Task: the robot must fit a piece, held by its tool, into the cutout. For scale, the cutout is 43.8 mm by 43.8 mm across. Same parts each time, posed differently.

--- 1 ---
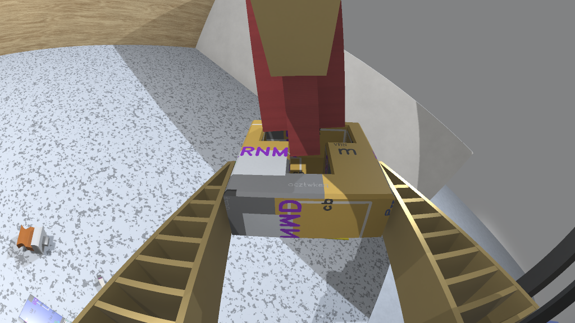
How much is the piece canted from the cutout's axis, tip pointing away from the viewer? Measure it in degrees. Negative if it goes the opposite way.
-2
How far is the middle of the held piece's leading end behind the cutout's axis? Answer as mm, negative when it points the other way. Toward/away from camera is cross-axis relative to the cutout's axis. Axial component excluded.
1.6
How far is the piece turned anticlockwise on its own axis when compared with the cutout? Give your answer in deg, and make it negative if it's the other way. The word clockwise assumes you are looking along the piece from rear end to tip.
0
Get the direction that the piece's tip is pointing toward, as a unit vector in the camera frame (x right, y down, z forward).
[0.09, 0.85, 0.52]

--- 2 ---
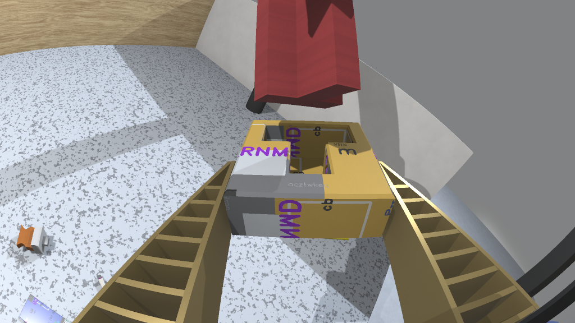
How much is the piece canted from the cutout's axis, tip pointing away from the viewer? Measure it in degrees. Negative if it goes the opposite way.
-31
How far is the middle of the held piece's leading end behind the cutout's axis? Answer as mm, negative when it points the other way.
-0.6
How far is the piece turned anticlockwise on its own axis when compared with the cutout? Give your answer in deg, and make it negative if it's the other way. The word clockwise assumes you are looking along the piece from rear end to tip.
31
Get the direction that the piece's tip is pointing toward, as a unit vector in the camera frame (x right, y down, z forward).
[0.00, 1.00, 0.04]

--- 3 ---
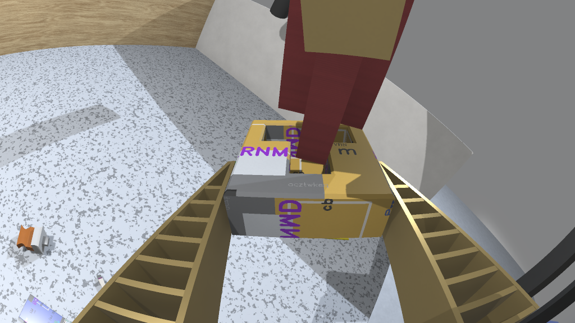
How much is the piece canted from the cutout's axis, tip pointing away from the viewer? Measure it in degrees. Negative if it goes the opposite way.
19
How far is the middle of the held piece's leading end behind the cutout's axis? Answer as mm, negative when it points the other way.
-1.6
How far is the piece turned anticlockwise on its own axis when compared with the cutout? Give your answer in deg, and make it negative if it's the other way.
-11
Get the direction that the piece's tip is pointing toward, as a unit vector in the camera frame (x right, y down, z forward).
[-0.10, 0.60, 0.80]

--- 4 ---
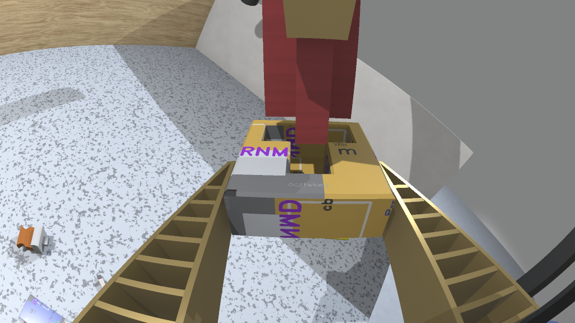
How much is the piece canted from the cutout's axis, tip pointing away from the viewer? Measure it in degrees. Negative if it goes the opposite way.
0
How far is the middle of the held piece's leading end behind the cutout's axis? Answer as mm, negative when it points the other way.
-0.2
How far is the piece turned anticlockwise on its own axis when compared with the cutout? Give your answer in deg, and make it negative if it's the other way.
0
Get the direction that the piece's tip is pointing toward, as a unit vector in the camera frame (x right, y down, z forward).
[0.00, 0.84, 0.55]

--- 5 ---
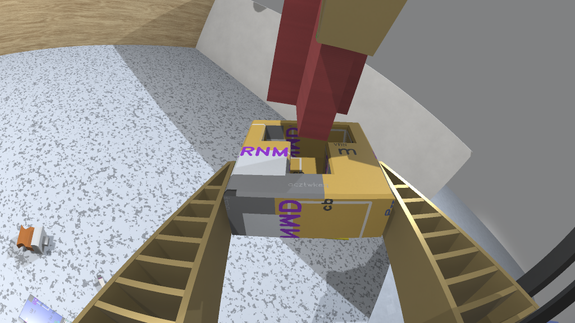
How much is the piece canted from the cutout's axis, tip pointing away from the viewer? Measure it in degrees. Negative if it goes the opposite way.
7
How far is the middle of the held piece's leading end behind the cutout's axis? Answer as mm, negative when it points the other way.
5.3
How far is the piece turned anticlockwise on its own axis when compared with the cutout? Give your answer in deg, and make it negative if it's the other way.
3
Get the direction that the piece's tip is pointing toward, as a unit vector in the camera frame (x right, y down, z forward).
[-0.18, 0.74, 0.65]

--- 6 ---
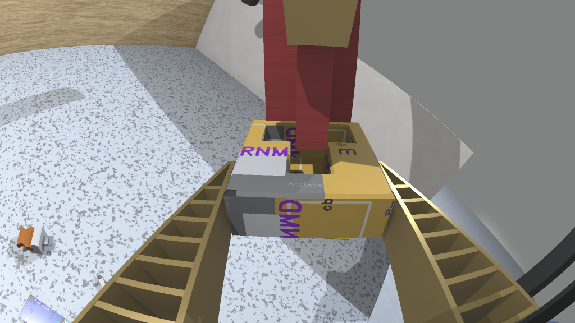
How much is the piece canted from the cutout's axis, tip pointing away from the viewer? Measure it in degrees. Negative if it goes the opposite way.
0
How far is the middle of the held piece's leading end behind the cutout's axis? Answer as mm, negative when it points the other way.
0.0
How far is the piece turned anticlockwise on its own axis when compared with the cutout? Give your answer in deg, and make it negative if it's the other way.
0
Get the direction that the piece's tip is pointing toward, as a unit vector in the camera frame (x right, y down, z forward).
[0.00, 0.83, 0.55]

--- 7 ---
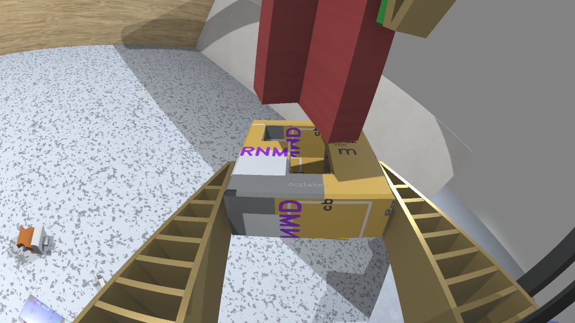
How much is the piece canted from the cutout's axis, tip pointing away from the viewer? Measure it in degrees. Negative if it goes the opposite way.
8
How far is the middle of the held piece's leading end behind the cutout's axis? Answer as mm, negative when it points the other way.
-12.1
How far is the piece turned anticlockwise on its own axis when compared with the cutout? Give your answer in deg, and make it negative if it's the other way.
23
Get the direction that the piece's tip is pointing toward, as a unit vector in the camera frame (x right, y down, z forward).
[-0.14, 0.73, 0.66]

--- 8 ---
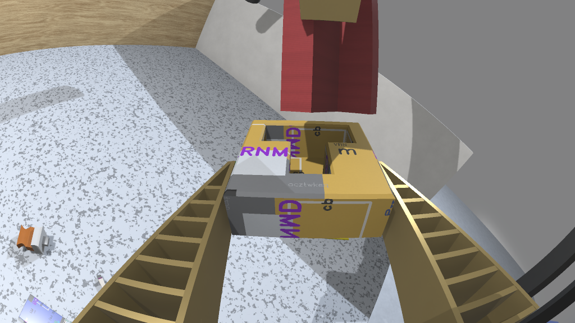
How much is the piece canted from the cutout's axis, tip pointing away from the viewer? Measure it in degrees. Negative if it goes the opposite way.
-19
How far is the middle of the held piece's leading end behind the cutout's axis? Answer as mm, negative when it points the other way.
-5.6
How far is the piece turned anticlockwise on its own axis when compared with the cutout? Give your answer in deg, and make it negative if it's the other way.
-29
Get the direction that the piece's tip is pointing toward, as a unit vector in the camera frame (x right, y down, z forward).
[-0.03, 0.97, 0.25]
